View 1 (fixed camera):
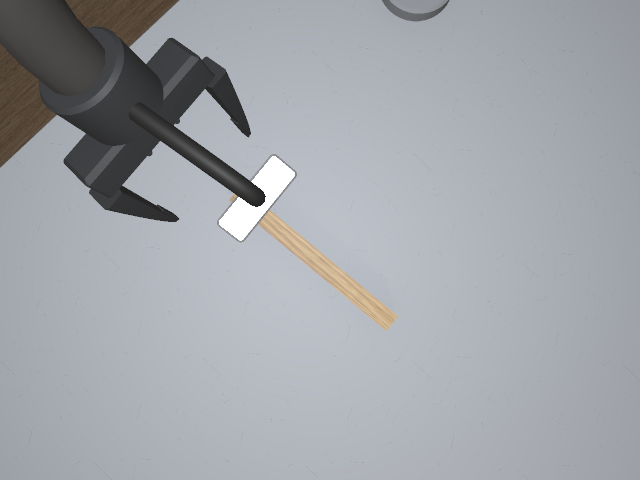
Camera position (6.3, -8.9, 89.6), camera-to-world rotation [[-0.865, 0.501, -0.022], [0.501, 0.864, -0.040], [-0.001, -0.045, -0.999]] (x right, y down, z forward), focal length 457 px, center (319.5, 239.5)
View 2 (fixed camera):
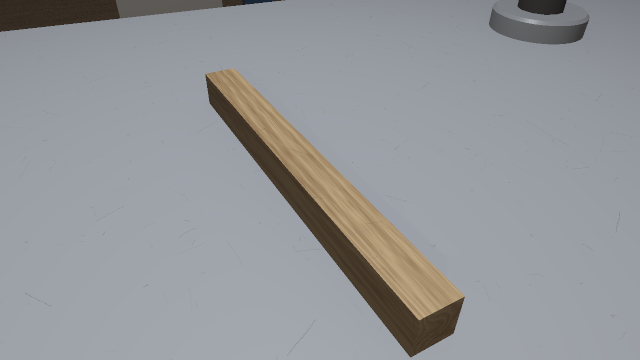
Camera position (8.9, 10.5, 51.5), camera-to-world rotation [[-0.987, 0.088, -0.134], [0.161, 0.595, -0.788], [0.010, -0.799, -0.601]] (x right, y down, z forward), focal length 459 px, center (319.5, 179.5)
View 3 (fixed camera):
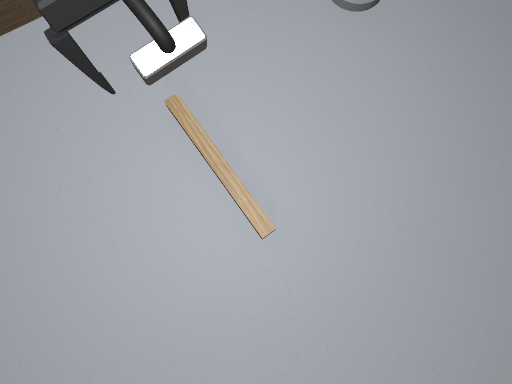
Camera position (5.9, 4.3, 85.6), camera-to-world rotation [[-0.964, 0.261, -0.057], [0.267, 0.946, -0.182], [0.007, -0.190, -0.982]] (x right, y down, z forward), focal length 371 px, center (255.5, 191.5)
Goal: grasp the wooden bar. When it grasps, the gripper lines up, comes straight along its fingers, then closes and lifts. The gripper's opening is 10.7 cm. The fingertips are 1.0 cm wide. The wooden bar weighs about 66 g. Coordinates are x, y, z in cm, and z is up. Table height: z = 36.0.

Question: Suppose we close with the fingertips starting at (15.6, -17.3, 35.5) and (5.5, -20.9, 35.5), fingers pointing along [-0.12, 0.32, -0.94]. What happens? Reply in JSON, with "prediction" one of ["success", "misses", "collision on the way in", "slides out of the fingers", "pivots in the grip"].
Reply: {"prediction": "collision on the way in"}
